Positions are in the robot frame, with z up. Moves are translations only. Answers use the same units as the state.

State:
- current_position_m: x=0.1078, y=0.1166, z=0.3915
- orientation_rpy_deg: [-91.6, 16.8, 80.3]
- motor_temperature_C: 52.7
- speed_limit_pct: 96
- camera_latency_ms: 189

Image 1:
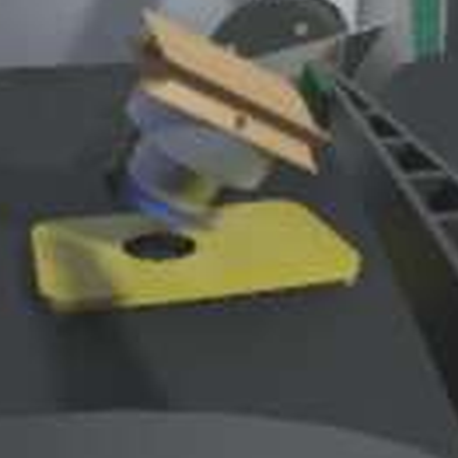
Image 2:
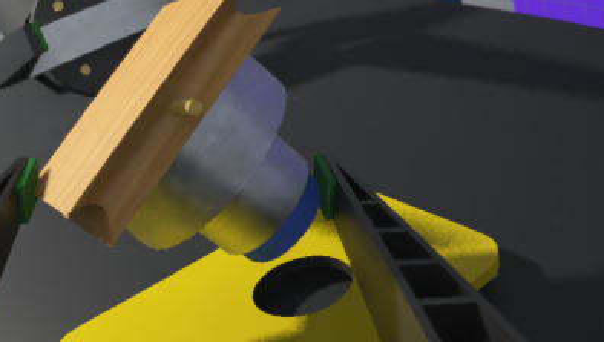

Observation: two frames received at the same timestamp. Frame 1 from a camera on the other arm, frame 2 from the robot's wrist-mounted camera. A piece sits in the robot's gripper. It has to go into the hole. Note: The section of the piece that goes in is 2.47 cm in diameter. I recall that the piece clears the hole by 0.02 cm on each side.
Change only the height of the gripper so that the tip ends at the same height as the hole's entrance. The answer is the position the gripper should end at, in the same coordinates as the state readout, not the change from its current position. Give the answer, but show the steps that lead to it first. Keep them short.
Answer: Now at x=0.1078, y=0.1166, z=0.3915
Move by x=0.0000, y=0.0000, z=-0.0163
x: 0.1078 + 0.0000 = 0.1078
y: 0.1166 + 0.0000 = 0.1166
z: 0.3915 - 0.0163 = 0.3752
=> x=0.1078, y=0.1166, z=0.3752
